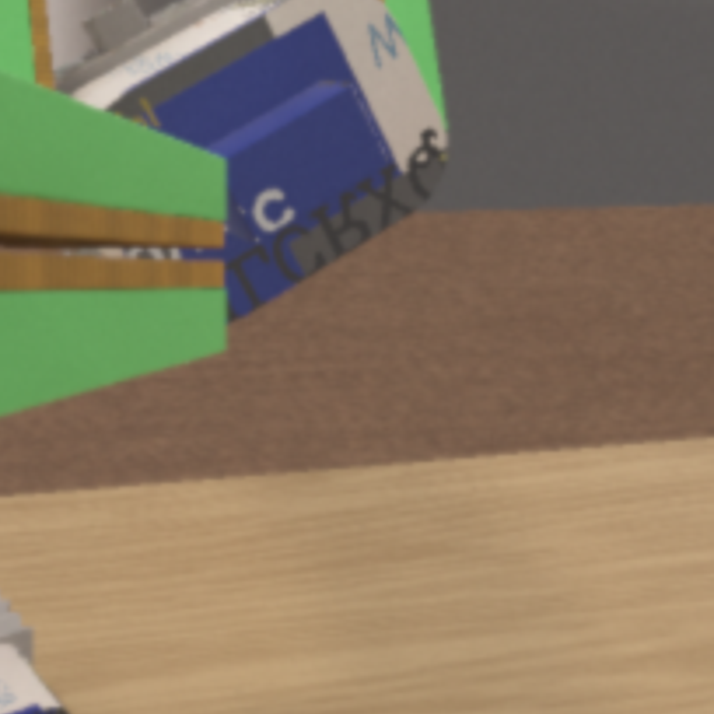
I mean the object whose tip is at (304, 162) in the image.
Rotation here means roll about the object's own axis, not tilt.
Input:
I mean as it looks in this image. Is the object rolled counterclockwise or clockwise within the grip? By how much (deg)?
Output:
28.6 deg counterclockwise
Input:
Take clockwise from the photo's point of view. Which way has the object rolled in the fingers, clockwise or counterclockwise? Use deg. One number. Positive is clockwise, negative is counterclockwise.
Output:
-28.6
